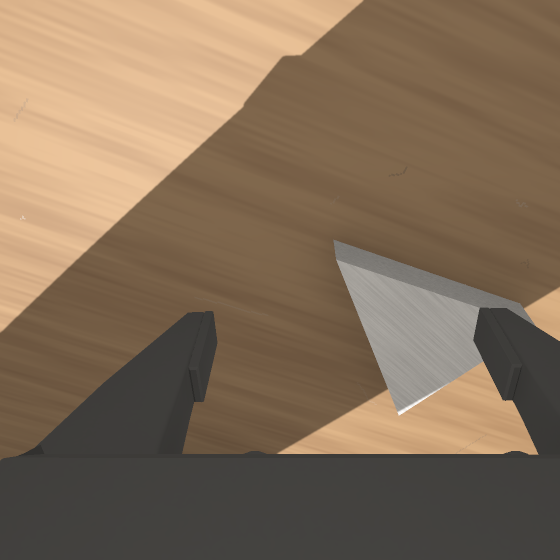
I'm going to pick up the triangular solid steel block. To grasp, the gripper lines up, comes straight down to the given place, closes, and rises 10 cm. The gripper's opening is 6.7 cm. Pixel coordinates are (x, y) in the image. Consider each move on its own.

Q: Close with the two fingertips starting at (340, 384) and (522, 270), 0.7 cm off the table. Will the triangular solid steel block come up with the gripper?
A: Yes.

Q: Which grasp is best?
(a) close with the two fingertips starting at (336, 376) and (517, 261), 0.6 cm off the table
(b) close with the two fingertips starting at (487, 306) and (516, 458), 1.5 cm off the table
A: (a)

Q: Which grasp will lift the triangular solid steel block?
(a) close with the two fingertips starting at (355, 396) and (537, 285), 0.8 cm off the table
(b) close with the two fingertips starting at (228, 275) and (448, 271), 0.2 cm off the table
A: (a)

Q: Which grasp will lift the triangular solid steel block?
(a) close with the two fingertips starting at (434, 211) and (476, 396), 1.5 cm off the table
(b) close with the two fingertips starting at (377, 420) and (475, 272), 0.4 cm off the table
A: (b)
